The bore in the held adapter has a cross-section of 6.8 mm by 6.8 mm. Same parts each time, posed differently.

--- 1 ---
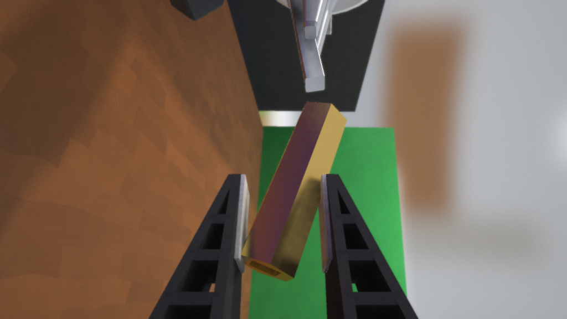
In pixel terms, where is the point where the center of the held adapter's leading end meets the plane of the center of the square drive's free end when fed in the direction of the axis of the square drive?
[314, 76]

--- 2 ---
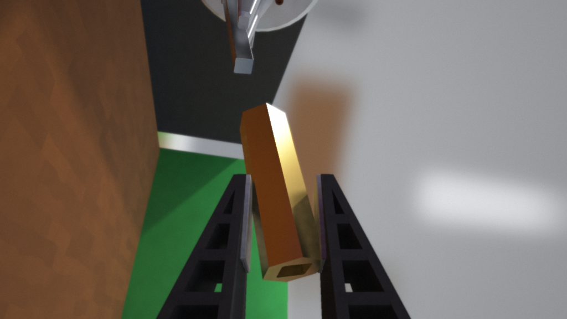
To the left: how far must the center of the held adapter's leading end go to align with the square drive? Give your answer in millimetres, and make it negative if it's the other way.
2
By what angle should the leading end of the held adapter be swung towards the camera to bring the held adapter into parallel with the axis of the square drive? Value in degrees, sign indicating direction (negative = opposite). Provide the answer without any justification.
0.0
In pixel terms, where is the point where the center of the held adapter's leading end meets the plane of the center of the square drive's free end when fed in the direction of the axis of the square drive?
[249, 63]

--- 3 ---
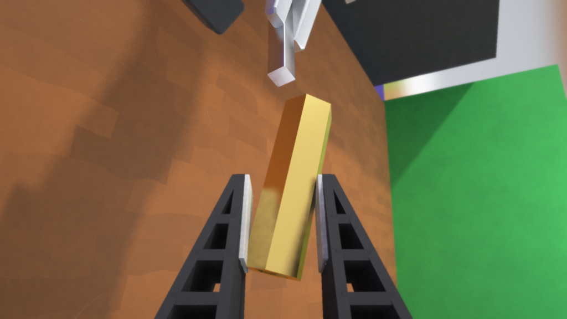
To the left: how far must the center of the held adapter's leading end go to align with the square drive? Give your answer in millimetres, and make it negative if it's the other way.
8
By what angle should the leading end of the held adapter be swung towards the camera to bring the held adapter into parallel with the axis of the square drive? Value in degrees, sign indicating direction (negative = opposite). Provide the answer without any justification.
-7.2
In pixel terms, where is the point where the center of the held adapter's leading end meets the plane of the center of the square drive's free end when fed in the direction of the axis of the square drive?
[307, 79]

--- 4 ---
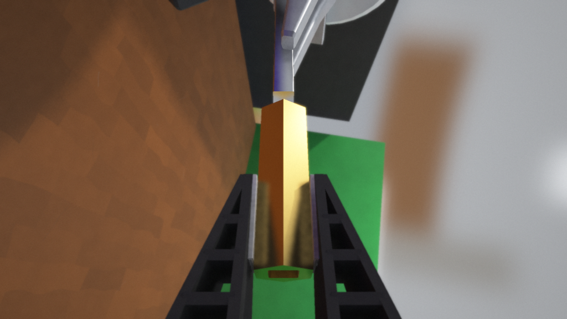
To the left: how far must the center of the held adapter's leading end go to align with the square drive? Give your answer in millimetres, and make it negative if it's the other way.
0
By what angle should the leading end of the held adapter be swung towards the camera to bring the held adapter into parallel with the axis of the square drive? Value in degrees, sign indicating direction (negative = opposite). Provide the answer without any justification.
0.0
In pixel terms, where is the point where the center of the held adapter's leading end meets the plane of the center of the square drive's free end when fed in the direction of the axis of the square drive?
[283, 98]

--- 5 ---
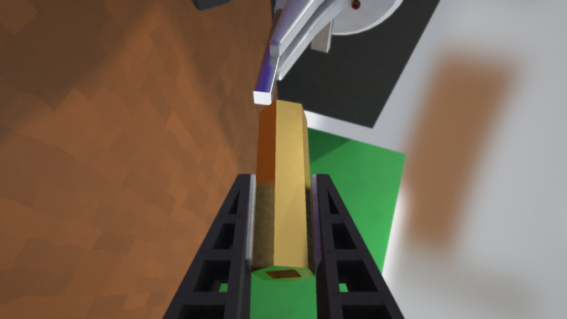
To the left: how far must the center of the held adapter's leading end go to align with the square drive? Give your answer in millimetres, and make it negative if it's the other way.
8
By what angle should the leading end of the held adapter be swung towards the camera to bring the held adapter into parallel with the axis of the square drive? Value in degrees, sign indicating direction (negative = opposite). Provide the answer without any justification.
1.8
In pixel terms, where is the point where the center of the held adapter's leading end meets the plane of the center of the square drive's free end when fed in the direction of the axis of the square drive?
[291, 73]

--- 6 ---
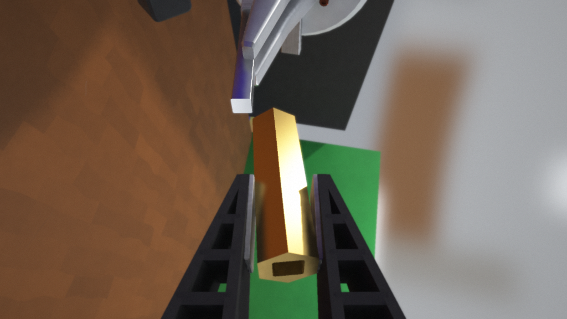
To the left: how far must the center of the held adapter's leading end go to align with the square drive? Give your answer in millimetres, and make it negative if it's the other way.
10
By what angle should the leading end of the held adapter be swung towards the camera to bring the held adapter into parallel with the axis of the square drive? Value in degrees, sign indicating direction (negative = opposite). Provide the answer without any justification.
8.8
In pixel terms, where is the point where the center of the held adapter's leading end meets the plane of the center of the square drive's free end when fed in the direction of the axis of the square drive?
[274, 105]

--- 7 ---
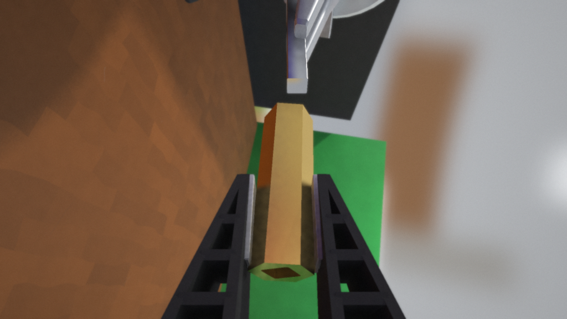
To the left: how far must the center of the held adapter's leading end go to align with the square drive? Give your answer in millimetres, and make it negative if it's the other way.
-3
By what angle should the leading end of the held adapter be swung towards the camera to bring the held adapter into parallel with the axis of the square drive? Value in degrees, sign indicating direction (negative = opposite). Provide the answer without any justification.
2.7
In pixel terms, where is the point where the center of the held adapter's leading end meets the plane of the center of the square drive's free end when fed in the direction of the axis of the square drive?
[288, 91]

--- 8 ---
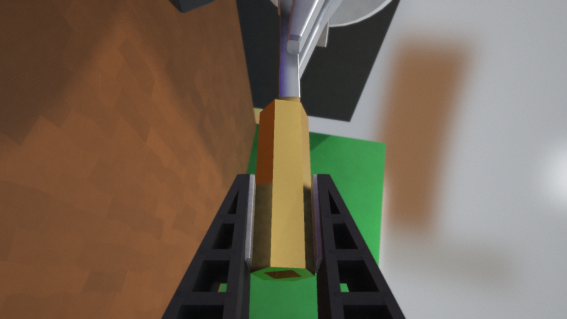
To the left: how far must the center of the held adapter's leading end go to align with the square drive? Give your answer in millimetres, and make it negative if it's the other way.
-2
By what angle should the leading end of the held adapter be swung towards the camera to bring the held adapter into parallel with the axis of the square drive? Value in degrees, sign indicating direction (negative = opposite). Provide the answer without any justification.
-1.0
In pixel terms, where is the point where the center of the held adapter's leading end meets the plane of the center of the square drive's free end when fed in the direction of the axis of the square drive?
[284, 103]
